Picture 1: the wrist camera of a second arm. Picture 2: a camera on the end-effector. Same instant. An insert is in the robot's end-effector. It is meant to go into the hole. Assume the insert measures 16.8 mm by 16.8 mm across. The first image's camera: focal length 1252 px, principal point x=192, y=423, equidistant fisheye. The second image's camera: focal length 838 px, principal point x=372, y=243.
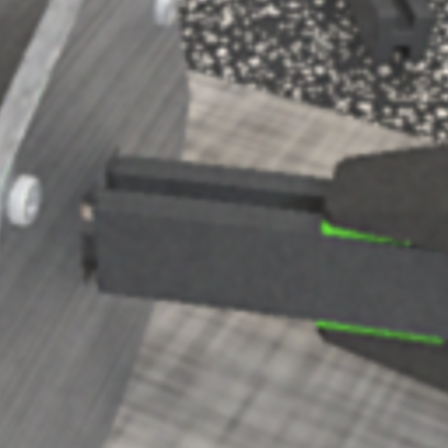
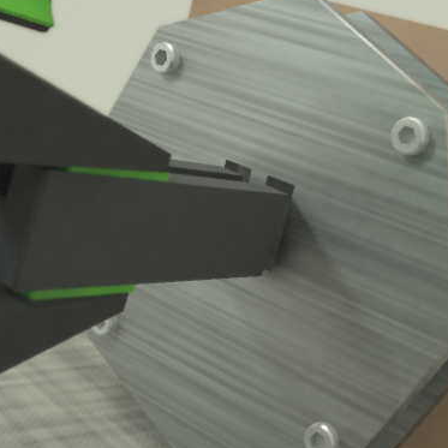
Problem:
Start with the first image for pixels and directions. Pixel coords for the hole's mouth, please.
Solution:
x=101, y=214
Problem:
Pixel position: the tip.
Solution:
x=107, y=222
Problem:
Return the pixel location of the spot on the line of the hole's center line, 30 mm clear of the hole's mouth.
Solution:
x=276, y=251
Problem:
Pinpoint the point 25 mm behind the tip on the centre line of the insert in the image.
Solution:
x=256, y=240
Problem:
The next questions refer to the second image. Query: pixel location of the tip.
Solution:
x=242, y=220
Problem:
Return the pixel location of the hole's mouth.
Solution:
x=248, y=214
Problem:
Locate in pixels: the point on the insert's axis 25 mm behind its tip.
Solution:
x=160, y=216
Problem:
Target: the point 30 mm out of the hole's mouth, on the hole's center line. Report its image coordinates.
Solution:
x=135, y=213
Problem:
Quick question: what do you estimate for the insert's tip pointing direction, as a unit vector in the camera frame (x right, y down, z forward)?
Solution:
[0.42, 0.00, 0.91]
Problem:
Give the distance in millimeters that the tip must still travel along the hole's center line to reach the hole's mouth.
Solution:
1 mm
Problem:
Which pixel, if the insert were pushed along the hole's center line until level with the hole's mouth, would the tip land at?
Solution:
x=246, y=220
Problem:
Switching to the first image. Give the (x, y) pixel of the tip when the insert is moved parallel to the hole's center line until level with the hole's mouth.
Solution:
x=101, y=221
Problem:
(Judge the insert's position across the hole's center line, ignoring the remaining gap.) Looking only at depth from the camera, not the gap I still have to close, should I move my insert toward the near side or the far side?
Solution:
Toward the near side.
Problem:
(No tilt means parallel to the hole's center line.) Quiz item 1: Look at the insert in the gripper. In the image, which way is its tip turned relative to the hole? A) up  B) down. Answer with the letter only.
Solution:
B
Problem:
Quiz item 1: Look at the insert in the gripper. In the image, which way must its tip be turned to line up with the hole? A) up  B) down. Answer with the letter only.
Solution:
A
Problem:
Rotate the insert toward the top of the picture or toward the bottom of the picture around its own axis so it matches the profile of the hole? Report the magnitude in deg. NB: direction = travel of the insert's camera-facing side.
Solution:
2° down
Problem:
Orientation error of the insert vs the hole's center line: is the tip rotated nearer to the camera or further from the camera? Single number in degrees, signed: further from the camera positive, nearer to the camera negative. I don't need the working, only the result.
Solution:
-2
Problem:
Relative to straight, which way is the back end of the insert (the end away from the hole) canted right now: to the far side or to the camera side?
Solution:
Far side
